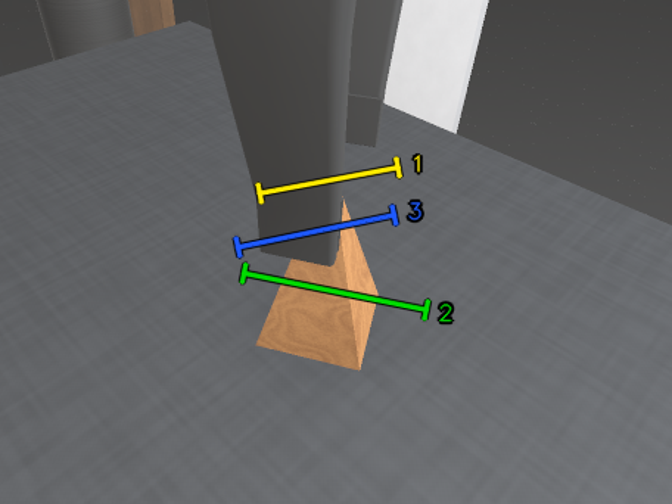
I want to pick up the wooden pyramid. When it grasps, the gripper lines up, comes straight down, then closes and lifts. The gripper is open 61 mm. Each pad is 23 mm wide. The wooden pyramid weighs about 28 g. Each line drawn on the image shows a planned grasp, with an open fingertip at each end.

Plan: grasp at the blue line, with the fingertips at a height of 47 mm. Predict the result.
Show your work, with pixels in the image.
Open fingertips: [238, 247] and [394, 215]
Way in: clear.
The fingers overlap it by 24 mm from their tips.
Width at the pads: 21 mm
Once gripped, the pads press on it about 20° from head-on.
Weight: about 28 g
Center of mass: [322, 287], 0 mm horizontally from the middle of where it's gripped
The pads can hold that.
Answer: It's held firmly, and lifts cleanly.
